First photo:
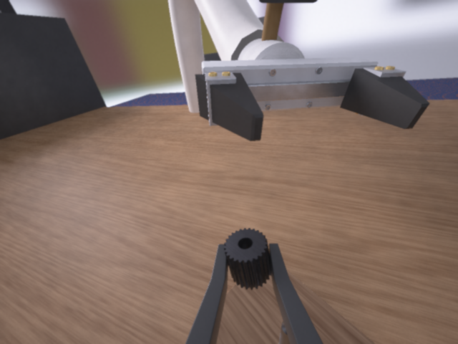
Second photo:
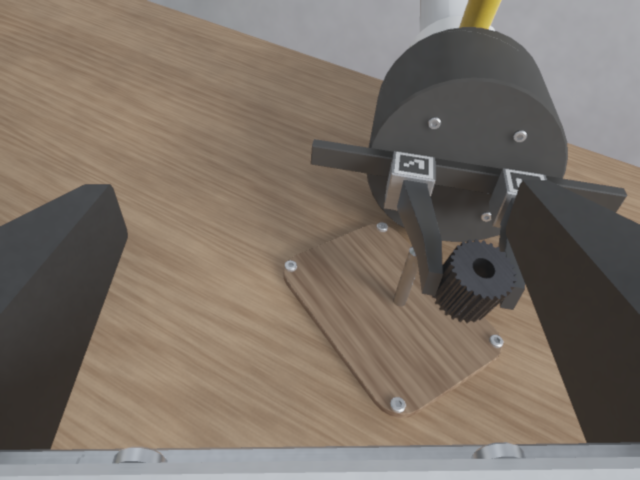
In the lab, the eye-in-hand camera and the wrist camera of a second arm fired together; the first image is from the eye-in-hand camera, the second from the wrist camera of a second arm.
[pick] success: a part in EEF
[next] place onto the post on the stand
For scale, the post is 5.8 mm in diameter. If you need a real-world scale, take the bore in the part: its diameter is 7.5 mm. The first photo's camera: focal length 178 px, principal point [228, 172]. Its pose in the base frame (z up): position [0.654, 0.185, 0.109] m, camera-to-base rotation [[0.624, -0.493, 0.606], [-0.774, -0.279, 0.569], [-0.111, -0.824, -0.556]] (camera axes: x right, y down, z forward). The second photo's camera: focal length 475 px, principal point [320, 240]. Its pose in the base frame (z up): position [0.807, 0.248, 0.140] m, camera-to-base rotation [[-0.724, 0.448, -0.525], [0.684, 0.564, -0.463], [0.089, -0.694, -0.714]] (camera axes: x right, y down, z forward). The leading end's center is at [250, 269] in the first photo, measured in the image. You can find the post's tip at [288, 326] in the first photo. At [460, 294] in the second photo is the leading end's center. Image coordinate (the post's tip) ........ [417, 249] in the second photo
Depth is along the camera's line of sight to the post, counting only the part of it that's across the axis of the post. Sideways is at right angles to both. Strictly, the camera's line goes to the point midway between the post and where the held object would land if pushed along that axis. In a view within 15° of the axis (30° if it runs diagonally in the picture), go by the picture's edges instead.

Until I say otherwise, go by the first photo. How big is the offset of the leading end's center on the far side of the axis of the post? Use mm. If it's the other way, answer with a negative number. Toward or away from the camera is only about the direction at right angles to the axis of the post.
19.5

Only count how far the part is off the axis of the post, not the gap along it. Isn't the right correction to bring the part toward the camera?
Yes

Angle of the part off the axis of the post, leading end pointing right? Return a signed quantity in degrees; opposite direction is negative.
7

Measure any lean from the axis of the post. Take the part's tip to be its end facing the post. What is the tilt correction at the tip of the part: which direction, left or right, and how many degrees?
Left, 7°

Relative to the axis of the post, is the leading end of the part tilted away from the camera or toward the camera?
Toward

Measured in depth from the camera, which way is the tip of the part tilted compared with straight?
Toward the camera
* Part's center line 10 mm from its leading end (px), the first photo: [247, 255]
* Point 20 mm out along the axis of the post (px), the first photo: [292, 307]
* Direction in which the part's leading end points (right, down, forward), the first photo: [0.19, 0.90, 0.38]
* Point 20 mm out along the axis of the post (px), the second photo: [430, 211]
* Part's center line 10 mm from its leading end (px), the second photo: [472, 280]
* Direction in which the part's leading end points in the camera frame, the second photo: [-0.15, 0.53, 0.83]
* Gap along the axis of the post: 4.2 mm
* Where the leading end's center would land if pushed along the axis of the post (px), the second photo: [457, 301]
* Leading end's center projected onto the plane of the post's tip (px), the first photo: [251, 273]

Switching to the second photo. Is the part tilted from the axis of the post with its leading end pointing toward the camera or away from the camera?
Away

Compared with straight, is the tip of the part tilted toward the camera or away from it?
The tip is tilted 9° away from the camera.
